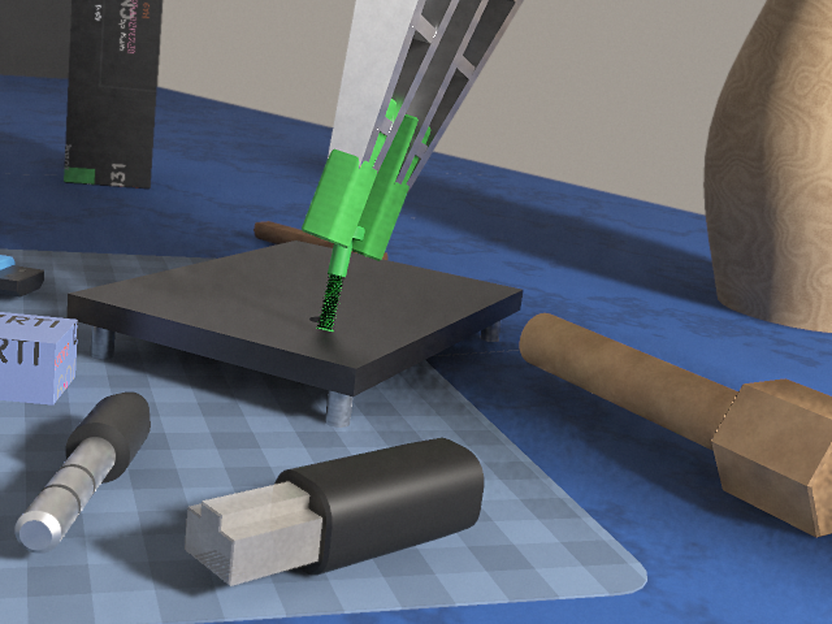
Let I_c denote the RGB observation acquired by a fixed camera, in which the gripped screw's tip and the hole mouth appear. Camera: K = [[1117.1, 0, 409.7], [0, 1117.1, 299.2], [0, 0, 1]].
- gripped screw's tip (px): [324, 330]
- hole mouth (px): [320, 320]
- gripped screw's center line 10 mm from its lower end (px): [334, 283]
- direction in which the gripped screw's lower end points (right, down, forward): [-0.21, 0.98, -0.02]

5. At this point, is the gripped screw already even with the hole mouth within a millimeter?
yes
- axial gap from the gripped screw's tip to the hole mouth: 1 mm
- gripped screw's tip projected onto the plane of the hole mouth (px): [324, 333]
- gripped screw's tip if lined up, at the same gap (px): [321, 317]

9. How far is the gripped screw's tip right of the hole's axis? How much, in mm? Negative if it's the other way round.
+1

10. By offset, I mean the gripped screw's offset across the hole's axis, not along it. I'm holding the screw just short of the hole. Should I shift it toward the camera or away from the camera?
I should shift it away from the camera.

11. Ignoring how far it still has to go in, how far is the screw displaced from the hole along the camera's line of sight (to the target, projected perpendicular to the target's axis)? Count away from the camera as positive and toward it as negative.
-10 mm

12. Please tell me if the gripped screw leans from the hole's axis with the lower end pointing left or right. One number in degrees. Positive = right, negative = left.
-6

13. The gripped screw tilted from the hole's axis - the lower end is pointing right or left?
left

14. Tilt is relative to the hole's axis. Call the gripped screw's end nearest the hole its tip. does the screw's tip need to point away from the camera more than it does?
yes

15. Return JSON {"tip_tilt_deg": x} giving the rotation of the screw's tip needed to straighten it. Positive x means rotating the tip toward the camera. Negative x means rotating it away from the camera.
{"tip_tilt_deg": -15}
